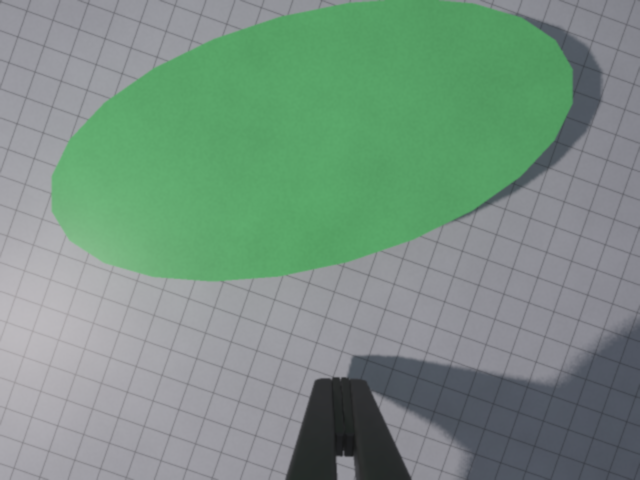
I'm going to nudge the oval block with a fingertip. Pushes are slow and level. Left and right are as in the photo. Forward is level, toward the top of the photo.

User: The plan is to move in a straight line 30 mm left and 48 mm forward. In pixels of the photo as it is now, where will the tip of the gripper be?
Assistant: (236, 219)

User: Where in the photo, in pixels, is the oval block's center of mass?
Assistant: (313, 149)

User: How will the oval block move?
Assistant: It slides, and turns clockwise by about 15° (seen from above).

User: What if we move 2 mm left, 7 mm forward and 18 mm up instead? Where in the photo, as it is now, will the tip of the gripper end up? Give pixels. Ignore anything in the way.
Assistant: (335, 377)

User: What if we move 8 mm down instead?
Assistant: (338, 379)
